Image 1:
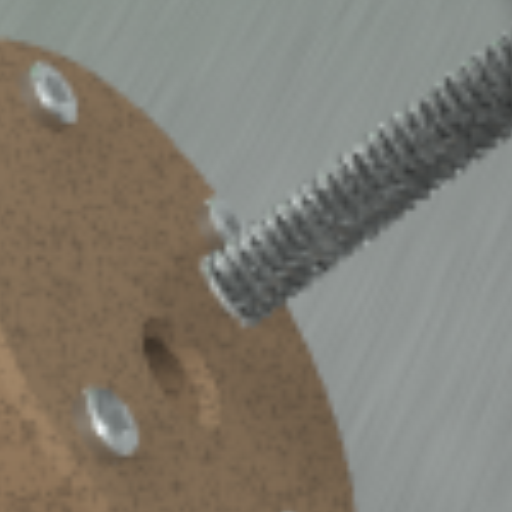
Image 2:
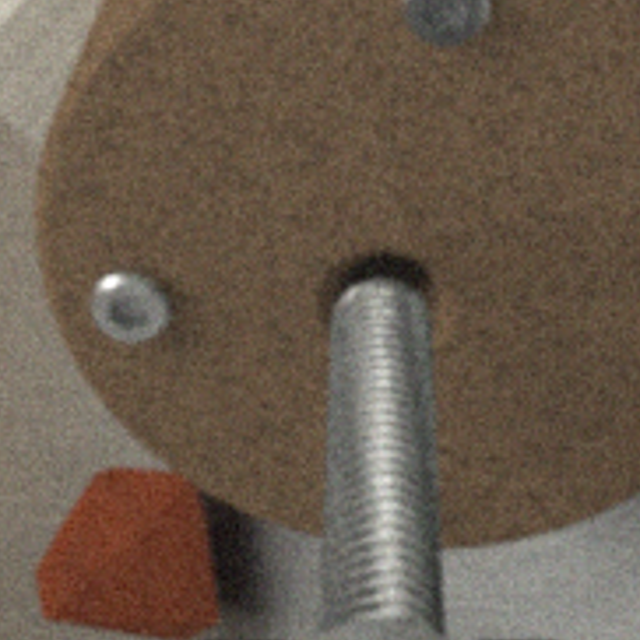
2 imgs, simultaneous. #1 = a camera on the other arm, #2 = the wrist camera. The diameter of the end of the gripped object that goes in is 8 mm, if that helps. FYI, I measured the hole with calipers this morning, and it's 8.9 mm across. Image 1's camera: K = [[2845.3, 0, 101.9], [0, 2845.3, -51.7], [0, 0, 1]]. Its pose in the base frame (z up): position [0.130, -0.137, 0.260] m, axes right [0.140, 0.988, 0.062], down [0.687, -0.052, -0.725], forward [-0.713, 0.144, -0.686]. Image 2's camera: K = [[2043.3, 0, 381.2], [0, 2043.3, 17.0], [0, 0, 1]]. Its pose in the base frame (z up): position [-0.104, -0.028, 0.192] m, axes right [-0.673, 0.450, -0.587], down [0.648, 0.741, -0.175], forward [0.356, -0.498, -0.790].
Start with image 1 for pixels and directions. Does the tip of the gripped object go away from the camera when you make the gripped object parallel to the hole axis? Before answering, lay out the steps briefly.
If it were straight, the gripped object would be seen about 68° from end-on
It's seen about 71° from end-on
Its back end leans 71 - 68 = 3° away from the camera, so its tip points towards the camera
Answer: yes

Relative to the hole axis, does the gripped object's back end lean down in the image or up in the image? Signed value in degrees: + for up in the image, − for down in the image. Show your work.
Tip at (228, 293)
30 mm back along its center line: (486, 99)
If it were straight, that would be at (500, 127)
The difference has a component of 31.8 px up in the image
At about 11.51 px/mm, that's 31.8 / 11.51 = 2.8 mm
Its back end leans asin(2.8 / 30) = 5° that way, so its tip points down in the image
Answer: 5

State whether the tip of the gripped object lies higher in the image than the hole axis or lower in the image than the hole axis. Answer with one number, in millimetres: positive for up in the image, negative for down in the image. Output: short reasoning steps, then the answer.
Tip at (228, 293), hole at (181, 373)
Gap along the axis ≈ 8.0 mm
Pushed straight in, it lands at (158, 335)
Its miss has a component of 45.0 px up in the image
Scale that way ≈ 10.99 px/mm
Offset = 45.0 / 10.99 = 4.1 mm
Answer: 4.1

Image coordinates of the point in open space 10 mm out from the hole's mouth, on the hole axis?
(268, 321)

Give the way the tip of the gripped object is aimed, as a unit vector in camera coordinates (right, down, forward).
[-0.75, 0.60, 0.29]

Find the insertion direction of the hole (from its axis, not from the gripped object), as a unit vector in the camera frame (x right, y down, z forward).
[-0.78, 0.52, 0.35]

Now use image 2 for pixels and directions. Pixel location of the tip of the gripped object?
(381, 321)

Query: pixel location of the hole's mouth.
(386, 308)

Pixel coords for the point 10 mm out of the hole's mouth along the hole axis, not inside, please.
(379, 379)

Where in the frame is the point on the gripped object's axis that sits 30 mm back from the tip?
(381, 548)

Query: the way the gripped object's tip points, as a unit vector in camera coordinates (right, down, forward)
[0.00, -0.35, 0.94]

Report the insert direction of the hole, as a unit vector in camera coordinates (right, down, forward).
[0.06, -0.43, 0.90]

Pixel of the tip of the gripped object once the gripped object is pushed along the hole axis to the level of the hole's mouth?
(387, 266)

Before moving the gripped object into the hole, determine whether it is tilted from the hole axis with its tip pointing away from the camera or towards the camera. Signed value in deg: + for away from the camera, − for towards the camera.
5

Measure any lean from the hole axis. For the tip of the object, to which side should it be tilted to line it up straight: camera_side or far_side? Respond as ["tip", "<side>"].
["tip", "camera_side"]

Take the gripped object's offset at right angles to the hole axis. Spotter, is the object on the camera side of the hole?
Yes
